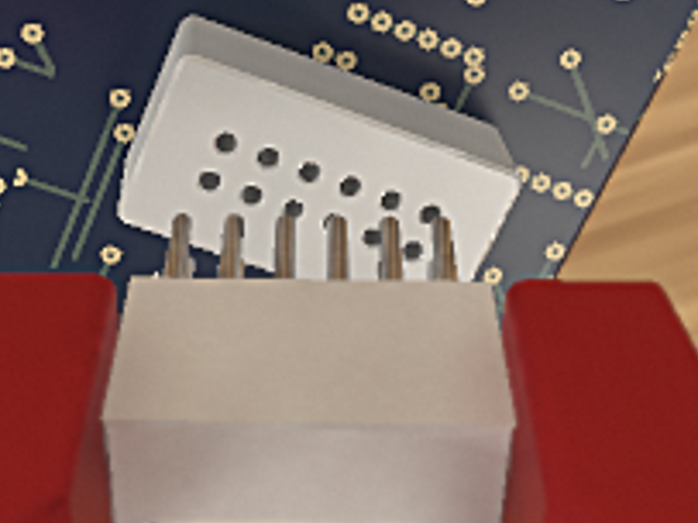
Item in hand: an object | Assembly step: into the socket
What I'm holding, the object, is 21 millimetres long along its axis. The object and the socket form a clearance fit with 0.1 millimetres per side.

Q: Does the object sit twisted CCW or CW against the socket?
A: It sits twisted 22° CCW.
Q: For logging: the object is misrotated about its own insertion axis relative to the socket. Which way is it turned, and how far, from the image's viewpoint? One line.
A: counterclockwise 22 degrees
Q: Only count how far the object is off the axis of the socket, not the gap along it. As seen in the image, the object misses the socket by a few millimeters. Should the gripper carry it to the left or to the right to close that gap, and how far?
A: To the right, 1 mm
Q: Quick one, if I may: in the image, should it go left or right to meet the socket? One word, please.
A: right
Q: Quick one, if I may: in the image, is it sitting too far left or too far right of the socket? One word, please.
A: left
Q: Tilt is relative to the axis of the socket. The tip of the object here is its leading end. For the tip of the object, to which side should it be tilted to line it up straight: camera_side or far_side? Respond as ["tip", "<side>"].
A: ["tip", "far_side"]
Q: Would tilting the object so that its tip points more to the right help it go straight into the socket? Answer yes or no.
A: no
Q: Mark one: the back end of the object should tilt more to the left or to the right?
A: right
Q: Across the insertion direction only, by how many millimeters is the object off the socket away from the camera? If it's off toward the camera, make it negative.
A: -3 mm
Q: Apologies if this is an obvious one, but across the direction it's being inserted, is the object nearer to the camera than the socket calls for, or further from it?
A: nearer
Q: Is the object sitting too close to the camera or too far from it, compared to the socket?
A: Too close
